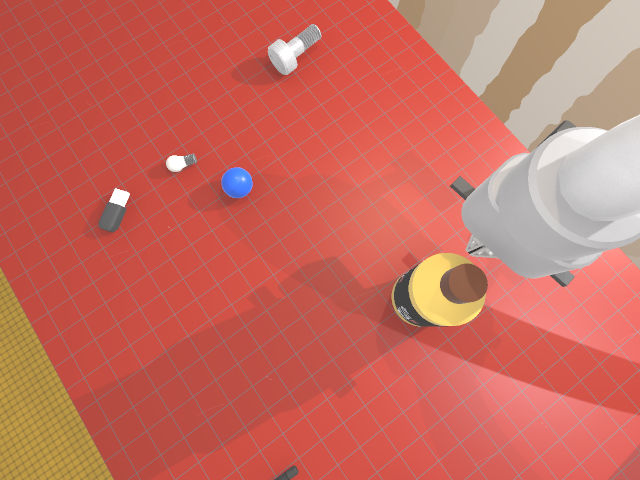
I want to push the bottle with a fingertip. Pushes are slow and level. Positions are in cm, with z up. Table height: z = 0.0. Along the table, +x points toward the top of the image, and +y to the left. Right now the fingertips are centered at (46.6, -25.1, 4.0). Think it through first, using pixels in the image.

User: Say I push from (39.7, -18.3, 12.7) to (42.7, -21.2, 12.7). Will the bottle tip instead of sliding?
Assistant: Center of mass: (434, 293)
Path: (432, 317) to (466, 277)
The push is 12.7 cm up, and the edge of the base is 3.0 cm past the center of mass.
Tipping takes table friction over about 0.2, and most tables have more.
Answer: Yes
